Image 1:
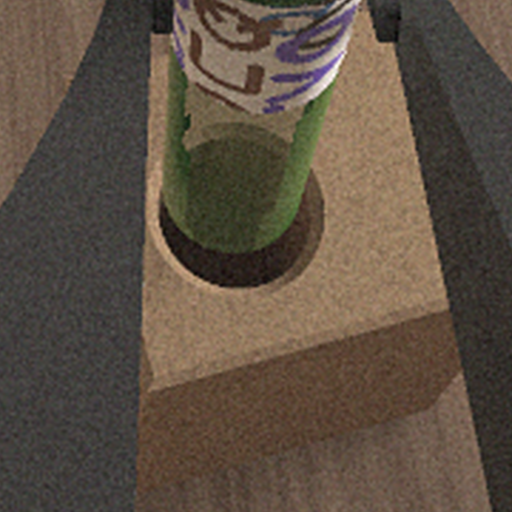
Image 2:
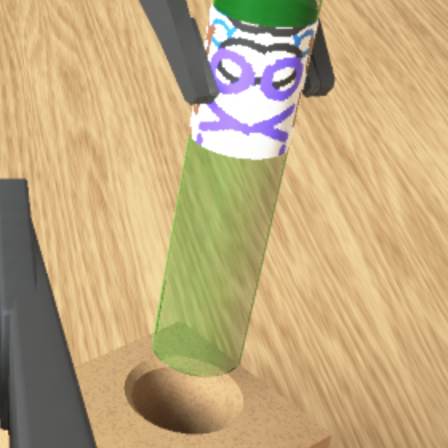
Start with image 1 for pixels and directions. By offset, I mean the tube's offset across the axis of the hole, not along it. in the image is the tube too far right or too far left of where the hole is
too far left
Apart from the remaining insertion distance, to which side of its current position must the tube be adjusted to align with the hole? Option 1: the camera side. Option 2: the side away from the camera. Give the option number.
2
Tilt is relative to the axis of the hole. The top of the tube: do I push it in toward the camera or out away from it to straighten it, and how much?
Out away from the camera, 4 degrees
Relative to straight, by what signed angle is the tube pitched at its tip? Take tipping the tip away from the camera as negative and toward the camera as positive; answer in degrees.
-4°
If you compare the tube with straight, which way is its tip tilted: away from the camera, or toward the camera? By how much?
Away from the camera, 4 degrees
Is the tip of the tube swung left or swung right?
It's swung right.
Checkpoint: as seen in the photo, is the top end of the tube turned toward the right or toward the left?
left
